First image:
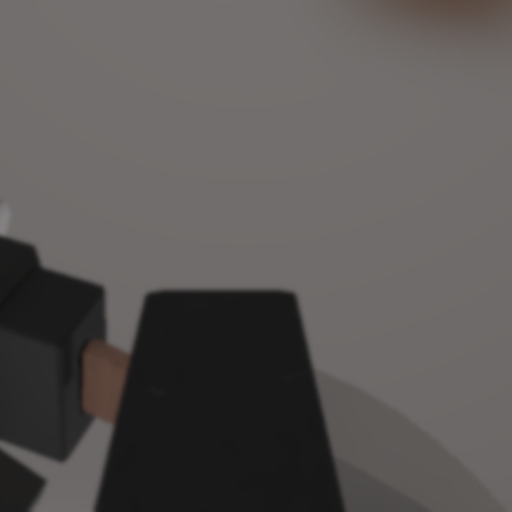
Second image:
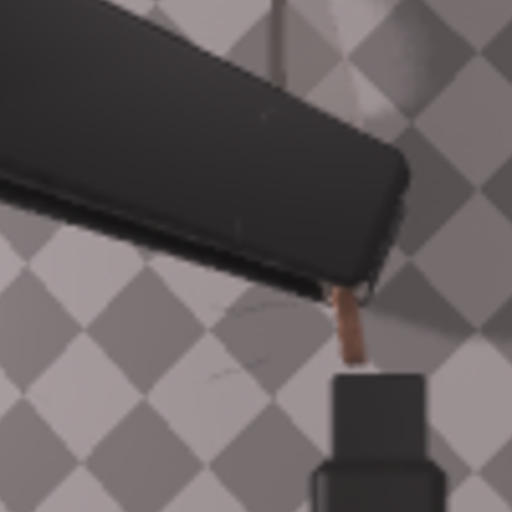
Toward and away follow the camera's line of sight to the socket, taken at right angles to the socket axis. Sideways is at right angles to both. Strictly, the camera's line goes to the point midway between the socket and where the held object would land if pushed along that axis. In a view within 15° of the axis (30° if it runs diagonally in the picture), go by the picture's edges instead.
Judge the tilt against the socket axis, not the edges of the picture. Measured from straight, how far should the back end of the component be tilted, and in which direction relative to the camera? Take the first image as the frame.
6°, away from the camera
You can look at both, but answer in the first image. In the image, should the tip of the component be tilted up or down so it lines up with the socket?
down
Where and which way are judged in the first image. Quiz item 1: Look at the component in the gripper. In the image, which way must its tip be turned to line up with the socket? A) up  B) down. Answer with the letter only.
B
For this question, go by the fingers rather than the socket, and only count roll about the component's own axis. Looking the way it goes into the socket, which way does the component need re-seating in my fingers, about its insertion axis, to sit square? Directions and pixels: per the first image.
Counterclockwise
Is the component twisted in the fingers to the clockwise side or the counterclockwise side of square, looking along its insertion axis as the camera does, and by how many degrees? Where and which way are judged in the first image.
the clockwise side, 4 degrees
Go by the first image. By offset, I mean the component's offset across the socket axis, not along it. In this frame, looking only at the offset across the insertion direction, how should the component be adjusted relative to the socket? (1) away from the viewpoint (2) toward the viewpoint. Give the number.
1
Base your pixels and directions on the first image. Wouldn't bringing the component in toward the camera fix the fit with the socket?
No
